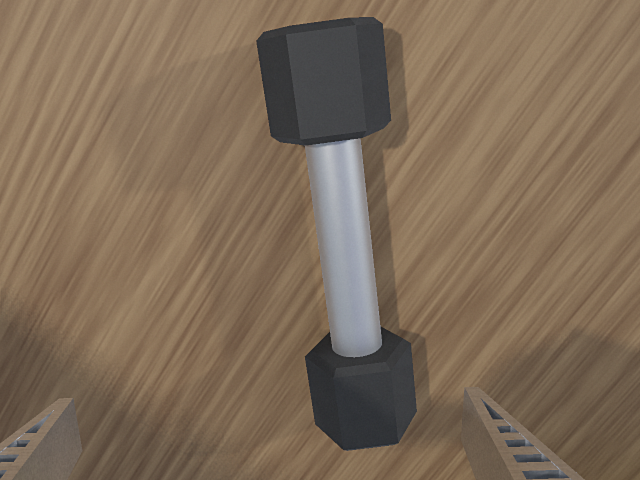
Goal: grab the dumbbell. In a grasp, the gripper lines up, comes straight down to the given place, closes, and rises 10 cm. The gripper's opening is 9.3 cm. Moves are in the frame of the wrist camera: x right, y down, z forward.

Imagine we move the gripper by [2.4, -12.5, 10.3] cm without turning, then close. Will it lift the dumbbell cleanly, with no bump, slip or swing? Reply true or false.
false

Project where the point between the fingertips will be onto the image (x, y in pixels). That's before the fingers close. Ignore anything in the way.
[349, 47]

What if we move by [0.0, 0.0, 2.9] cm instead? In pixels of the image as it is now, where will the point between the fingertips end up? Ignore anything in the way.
[279, 388]

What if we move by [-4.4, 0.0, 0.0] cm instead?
[90, 419]

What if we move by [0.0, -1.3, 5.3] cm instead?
[285, 330]

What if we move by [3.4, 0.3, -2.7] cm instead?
[435, 477]

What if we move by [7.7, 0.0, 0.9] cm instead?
[571, 407]
